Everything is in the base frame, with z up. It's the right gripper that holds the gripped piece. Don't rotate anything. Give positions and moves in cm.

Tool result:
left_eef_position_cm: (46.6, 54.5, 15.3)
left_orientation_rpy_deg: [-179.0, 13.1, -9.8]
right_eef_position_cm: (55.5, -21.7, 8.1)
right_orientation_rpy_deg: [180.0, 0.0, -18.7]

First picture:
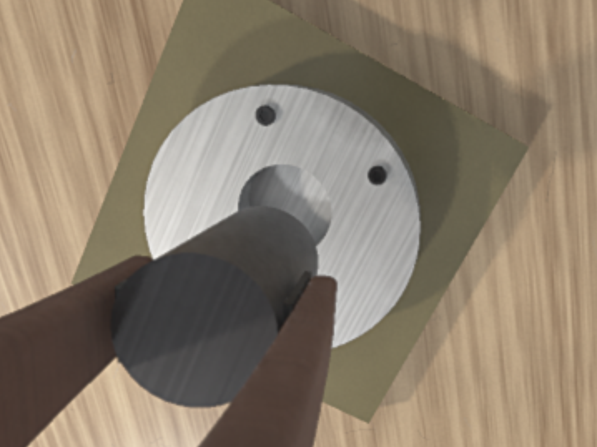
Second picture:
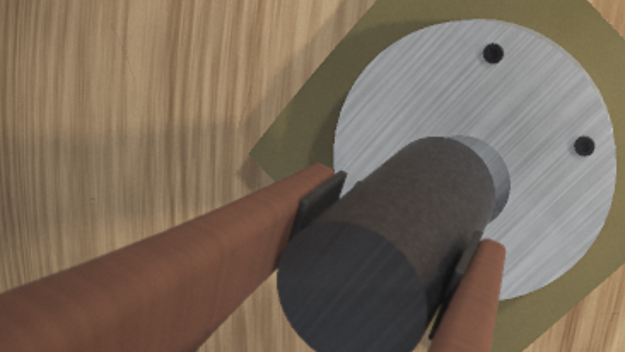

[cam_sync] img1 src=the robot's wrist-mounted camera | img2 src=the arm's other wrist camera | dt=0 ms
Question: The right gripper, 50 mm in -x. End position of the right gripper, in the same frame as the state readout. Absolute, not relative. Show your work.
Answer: Now at (55.5, -21.7, 8.1)
Move by (-5.0, 0.0, 0.0)
x: 55.5 - 5.0 = 50.5
y: -21.7 + 0.0 = -21.7
z: 8.1 + 0.0 = 8.1
Answer: (50.5, -21.7, 8.1)
